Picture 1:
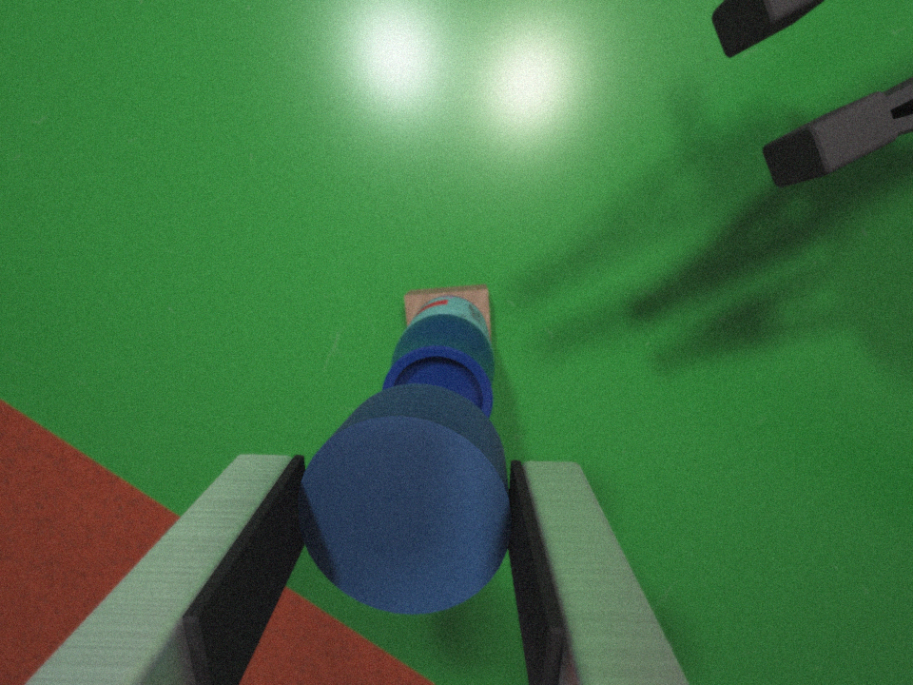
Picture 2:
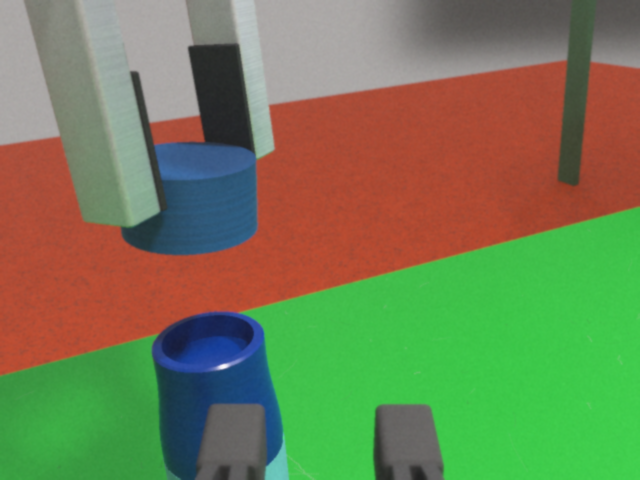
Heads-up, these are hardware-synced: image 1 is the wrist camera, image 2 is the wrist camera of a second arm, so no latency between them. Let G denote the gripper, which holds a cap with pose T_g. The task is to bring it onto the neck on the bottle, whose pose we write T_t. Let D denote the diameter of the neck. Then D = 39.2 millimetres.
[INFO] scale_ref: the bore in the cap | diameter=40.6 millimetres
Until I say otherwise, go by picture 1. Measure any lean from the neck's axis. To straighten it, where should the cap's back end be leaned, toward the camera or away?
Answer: It should be leaned away from the camera.

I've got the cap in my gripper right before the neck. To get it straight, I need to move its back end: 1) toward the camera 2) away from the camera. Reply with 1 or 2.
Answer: 2

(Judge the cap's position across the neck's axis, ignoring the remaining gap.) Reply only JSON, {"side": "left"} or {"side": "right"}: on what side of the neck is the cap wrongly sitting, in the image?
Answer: {"side": "left"}

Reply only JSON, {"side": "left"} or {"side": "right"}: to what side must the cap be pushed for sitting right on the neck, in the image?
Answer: {"side": "right"}

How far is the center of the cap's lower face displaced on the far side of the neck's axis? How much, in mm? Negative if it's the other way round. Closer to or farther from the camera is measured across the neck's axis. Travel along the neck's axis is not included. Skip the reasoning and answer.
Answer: 1.8

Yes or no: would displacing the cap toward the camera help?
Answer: Yes

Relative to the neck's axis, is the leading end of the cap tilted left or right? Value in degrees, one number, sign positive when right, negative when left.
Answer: 3

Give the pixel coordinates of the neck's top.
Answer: x=436, y=400

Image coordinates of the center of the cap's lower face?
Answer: x=419, y=465

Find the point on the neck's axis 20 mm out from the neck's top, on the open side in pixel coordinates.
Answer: x=432, y=425

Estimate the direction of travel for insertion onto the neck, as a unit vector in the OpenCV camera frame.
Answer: [0.04, -0.25, 0.97]

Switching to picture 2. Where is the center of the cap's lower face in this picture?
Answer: x=190, y=228

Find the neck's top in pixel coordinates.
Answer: x=208, y=338

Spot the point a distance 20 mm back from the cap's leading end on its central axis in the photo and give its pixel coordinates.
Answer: x=187, y=169

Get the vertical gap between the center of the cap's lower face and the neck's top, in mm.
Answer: 40.6 mm

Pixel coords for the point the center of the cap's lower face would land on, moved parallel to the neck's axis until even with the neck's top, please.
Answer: x=207, y=335

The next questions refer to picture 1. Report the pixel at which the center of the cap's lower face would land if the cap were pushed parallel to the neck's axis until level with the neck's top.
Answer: x=432, y=404

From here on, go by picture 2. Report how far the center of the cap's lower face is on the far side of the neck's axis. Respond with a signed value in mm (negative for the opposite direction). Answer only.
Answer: 2.1
